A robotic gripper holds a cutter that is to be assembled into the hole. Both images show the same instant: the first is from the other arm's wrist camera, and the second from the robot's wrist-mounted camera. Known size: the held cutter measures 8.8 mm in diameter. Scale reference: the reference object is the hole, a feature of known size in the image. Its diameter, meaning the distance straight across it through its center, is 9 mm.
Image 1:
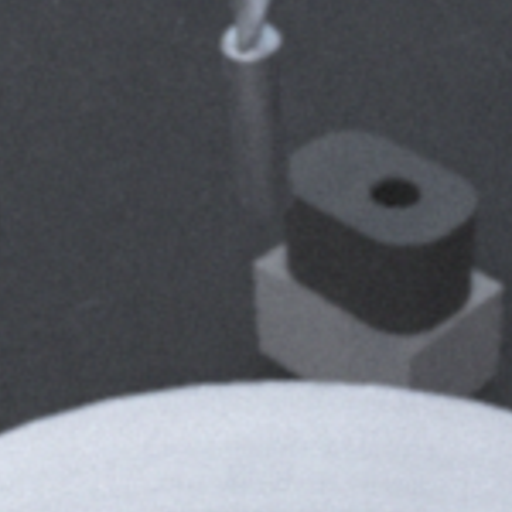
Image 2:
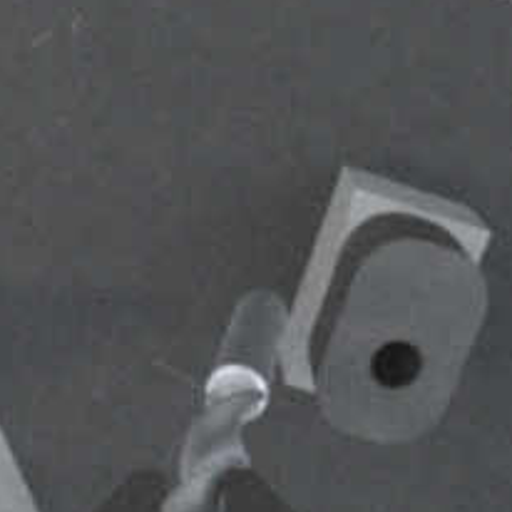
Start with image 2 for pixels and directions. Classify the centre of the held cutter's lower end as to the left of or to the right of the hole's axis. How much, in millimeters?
left, 19.6 mm
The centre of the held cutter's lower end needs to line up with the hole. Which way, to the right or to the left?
right
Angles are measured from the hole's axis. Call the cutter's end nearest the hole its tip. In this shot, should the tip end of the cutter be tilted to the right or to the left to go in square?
It should be tilted to the left.
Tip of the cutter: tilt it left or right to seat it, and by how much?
Left by 8°
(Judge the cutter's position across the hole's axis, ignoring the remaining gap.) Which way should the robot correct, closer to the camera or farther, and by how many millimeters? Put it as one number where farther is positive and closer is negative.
+19.6 mm
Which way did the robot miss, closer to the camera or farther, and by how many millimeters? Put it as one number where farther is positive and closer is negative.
-19.6 mm
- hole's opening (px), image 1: (395, 191)
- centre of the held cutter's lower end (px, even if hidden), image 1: (268, 202)
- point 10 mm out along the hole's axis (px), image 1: (396, 146)
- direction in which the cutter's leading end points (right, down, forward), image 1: [0.05, 0.68, 0.73]
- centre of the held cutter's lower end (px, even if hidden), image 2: (262, 314)
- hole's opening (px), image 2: (396, 366)
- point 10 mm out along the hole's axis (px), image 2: (404, 385)
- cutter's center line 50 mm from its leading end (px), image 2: (222, 438)
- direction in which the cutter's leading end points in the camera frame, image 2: [0.14, -0.49, 0.86]
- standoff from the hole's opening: 10.5 mm
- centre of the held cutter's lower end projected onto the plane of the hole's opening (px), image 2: (260, 296)
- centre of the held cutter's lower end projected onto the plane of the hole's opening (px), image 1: (270, 250)
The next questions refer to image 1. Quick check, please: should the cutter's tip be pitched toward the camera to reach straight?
Yes
